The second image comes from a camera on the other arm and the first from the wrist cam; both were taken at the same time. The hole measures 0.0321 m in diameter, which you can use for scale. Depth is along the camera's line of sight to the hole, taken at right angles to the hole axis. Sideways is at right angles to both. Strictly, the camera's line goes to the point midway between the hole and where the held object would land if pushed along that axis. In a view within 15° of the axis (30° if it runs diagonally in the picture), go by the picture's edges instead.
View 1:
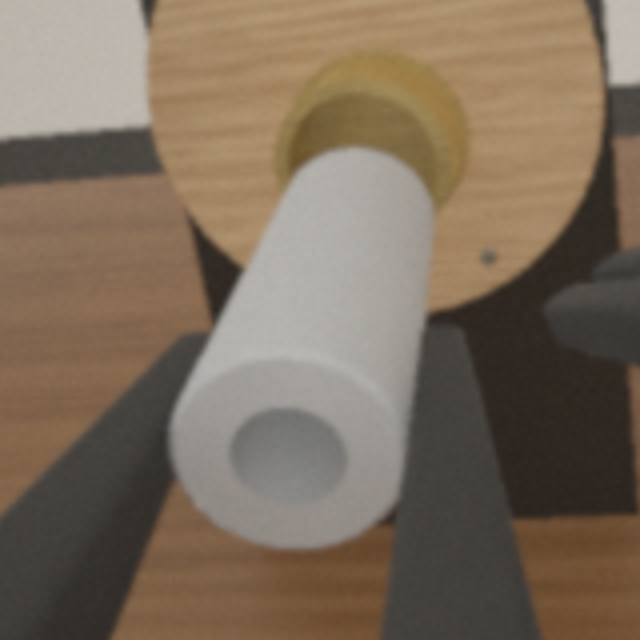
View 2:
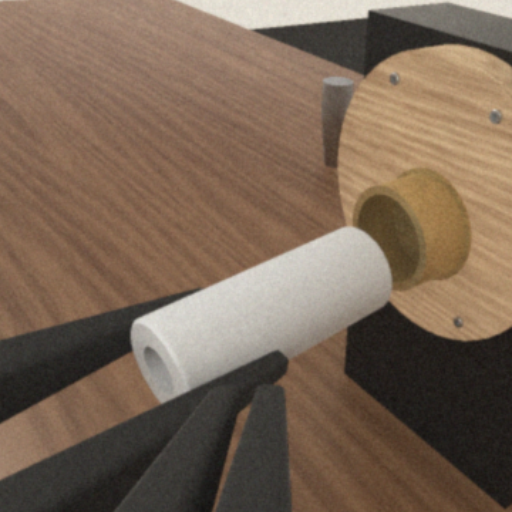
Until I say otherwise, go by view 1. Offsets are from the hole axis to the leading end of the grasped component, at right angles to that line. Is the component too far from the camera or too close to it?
Too far from the camera, by 6 mm.

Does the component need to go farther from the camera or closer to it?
Closer to the camera, by 6 mm.

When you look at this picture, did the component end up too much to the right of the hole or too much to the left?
right

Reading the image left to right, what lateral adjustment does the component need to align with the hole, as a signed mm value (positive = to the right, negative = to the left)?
-5 mm

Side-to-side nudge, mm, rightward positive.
-5 mm

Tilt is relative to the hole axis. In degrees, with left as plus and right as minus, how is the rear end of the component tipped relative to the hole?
-5°

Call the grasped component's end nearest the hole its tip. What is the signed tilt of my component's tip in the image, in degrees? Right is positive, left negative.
-5°
